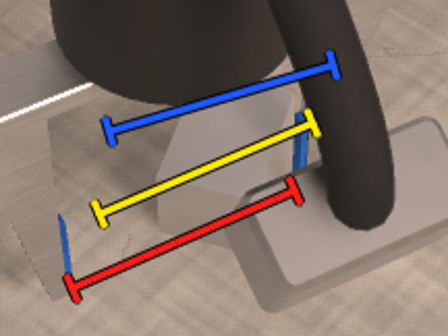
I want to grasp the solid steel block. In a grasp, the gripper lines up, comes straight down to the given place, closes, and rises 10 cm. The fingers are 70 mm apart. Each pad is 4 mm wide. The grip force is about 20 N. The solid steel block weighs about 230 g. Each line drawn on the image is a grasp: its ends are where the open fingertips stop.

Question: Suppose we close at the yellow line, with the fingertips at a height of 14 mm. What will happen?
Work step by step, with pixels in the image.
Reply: Open fingertips: [99, 214] and [312, 123]
Way in: clear.
The fingers overlap it by 10 mm from their tips.
Width at the pads: 40 mm
Once gripped, the pads press on it about 25° from head-on.
Weight: about 230 g
Center of mass: [226, 162], 1 mm horizontally from the middle of where it's gripped
The pads can hold that.
Answer: It's held firmly, and lifts cleanly.
